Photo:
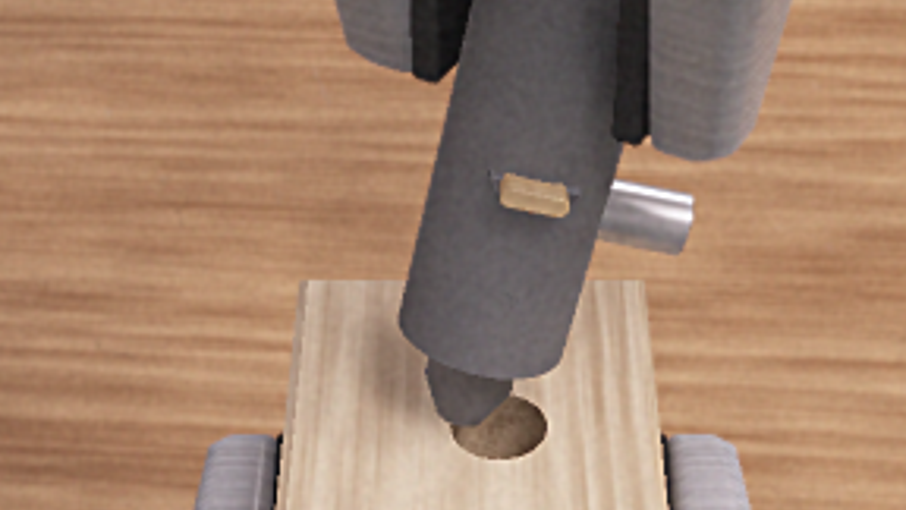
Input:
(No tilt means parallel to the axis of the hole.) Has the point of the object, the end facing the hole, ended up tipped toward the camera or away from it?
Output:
Toward the camera
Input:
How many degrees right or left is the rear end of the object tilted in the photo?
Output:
13° right.
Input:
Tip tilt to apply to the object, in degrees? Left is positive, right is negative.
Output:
-13°
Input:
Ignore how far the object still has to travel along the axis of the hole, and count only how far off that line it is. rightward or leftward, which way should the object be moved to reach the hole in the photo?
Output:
rightward
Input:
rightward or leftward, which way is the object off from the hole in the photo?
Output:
leftward
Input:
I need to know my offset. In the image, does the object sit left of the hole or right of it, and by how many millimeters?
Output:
Left of it, 2 mm
